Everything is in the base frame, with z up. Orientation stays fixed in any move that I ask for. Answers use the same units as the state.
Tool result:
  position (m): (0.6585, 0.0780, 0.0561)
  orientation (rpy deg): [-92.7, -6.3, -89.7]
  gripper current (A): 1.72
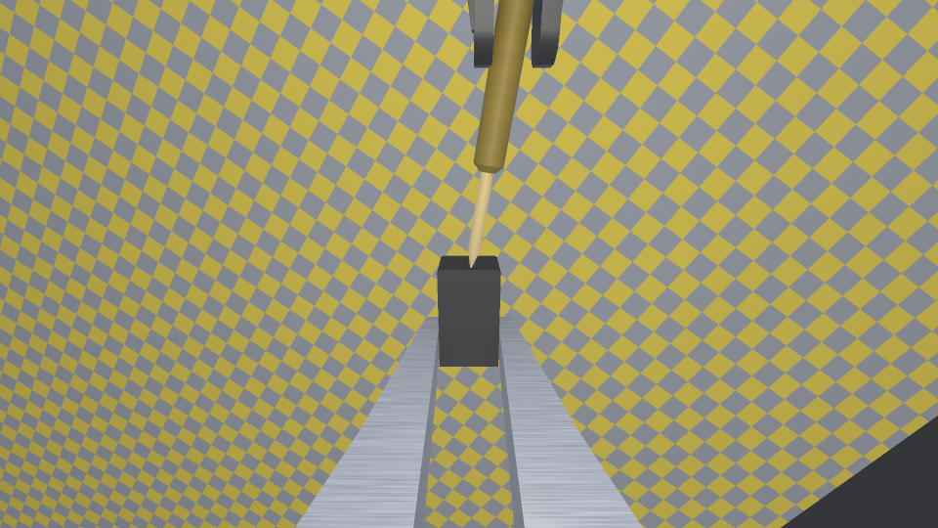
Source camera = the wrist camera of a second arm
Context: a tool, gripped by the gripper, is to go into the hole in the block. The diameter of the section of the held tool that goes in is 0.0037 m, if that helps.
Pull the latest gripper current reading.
1.72 A
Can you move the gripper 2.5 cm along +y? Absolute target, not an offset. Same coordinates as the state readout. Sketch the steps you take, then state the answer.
Now at (0.6585, 0.0780, 0.0561)
Move by (0.0000, 0.0250, 0.0000)
x: 0.6585 + 0.0000 = 0.6585
y: 0.0780 + 0.0250 = 0.1030
z: 0.0561 + 0.0000 = 0.0561
So: (0.6585, 0.1030, 0.0561)
